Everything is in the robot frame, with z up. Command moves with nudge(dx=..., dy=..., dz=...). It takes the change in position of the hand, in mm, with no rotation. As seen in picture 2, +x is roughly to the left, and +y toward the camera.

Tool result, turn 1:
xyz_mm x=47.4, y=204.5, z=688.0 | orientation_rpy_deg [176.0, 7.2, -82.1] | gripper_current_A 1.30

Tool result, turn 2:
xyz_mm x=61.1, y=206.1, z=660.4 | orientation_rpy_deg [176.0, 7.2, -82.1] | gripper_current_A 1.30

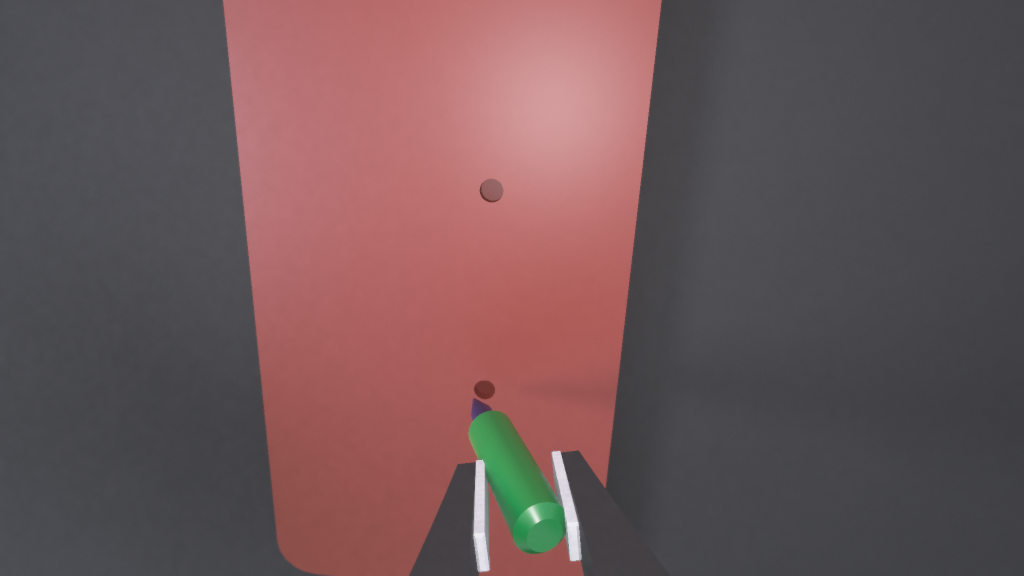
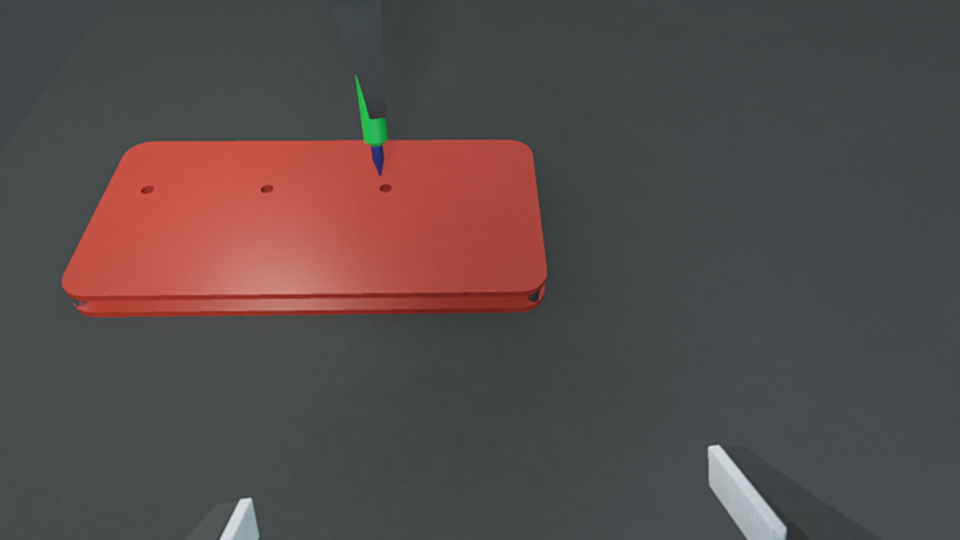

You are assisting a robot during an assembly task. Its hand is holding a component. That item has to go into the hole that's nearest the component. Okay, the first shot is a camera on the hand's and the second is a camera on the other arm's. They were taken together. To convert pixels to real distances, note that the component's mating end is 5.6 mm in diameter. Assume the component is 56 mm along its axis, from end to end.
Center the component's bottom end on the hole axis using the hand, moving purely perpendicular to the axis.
nudge(dx=-1.7, dy=-1.8, dz=0.0)
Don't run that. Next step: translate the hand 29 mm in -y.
nudge(dx=0.0, dy=-29.0, dz=0.0)
